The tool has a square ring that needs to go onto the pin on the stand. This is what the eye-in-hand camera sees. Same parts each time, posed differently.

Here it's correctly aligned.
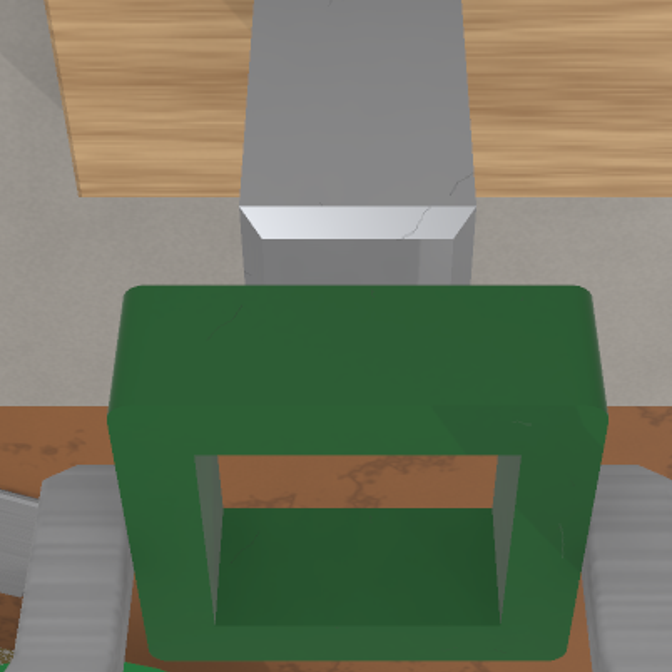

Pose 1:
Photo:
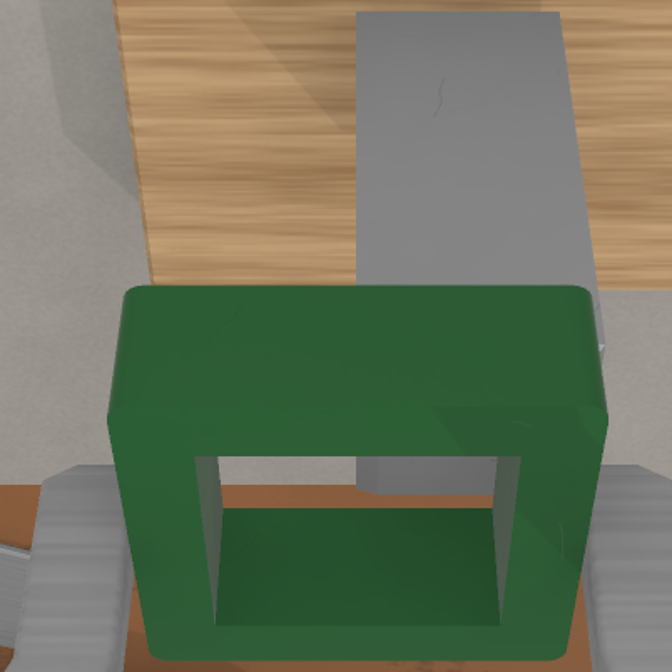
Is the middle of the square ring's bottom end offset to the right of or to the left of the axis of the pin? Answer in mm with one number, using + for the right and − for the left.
-10.1
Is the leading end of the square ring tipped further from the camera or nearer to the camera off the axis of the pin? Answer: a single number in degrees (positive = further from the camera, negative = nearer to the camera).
0
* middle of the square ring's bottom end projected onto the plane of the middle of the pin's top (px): [357, 417]

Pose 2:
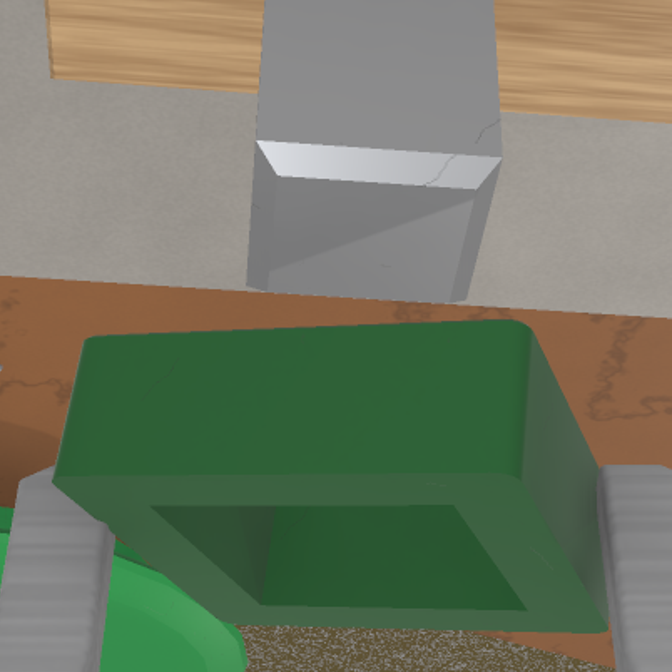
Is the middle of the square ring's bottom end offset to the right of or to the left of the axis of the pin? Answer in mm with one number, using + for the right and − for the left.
-0.1
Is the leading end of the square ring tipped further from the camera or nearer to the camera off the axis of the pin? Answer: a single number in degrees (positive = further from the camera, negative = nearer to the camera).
-8
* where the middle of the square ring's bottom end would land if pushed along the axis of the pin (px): [365, 276]

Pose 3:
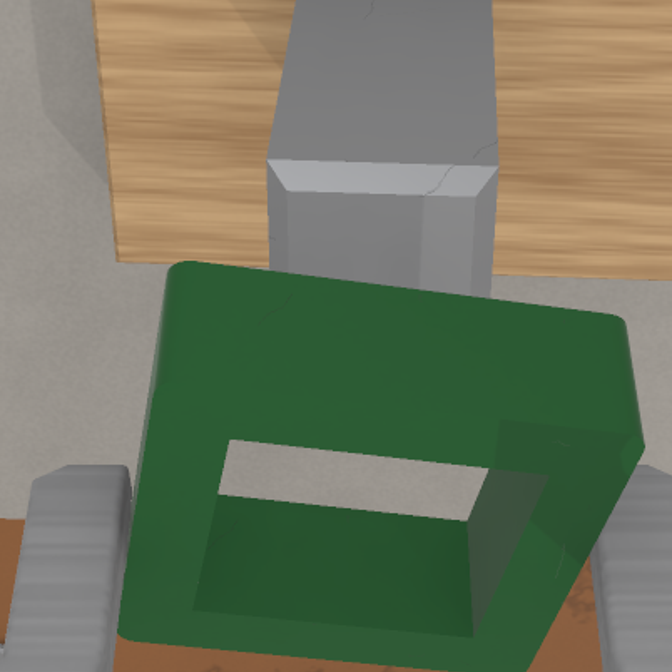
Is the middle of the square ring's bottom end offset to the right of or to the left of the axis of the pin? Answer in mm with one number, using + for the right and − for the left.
-0.7
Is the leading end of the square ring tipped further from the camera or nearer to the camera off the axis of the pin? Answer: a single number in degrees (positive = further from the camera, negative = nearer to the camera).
-12
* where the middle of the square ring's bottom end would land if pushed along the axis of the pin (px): [369, 312]

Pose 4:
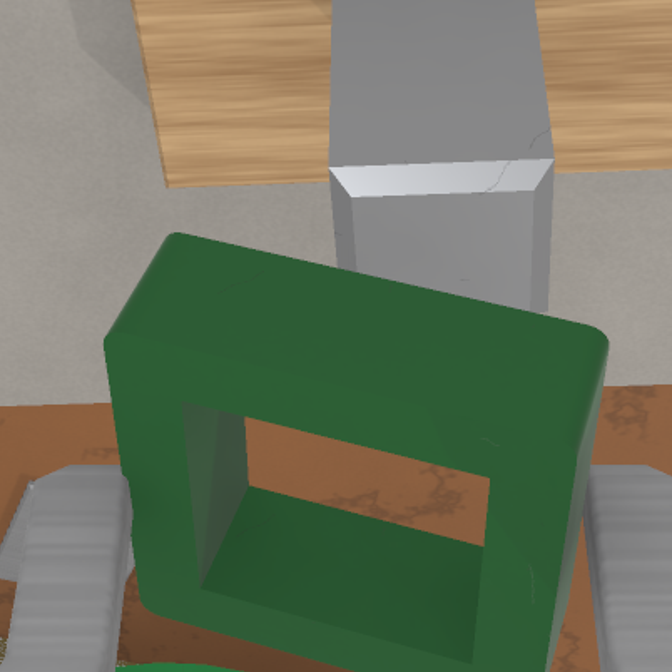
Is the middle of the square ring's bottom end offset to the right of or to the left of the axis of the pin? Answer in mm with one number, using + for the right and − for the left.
-6.5
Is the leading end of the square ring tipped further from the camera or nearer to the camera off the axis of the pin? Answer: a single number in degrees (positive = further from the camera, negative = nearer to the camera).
3
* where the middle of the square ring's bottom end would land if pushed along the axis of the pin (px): [375, 247]

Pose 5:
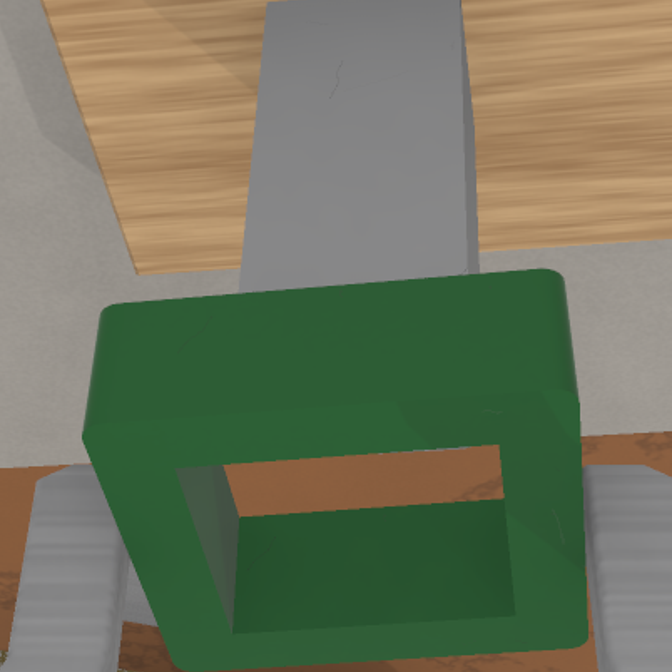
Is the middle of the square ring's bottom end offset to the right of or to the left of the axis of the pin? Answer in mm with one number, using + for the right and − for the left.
-0.8
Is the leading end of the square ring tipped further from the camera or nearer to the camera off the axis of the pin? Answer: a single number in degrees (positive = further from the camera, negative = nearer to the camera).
1
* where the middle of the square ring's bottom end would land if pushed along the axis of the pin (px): [357, 349]

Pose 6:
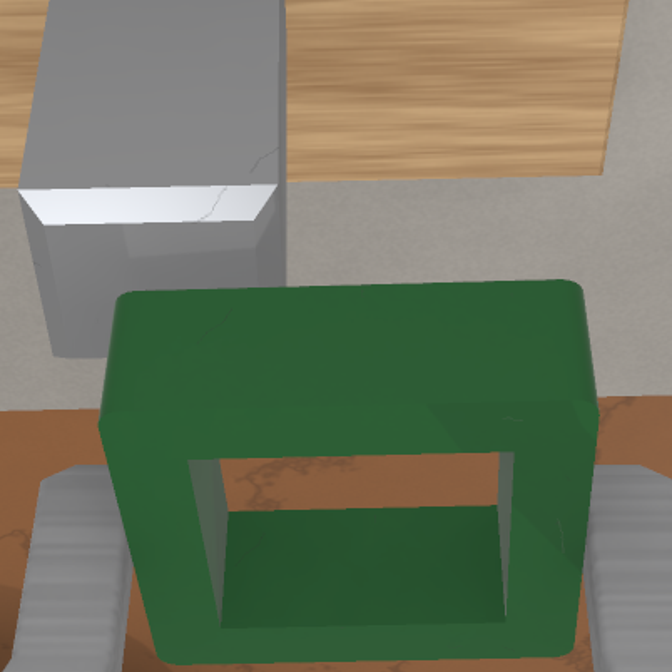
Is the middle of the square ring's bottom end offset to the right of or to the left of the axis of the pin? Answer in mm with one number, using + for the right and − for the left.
17.0
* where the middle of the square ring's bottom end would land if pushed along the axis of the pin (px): [354, 361]

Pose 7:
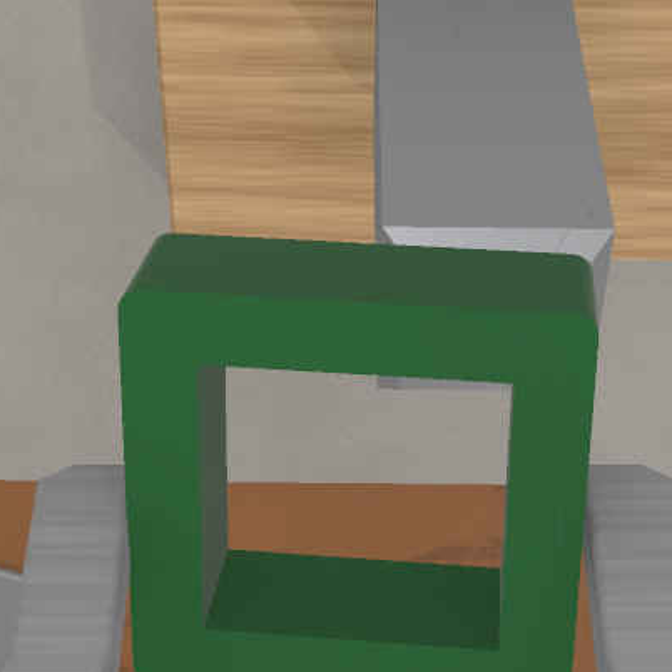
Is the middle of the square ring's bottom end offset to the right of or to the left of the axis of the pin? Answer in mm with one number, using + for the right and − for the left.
-11.7
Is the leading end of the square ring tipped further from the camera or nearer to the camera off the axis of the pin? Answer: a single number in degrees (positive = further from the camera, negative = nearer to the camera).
19
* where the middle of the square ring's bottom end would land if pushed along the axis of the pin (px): [365, 328]
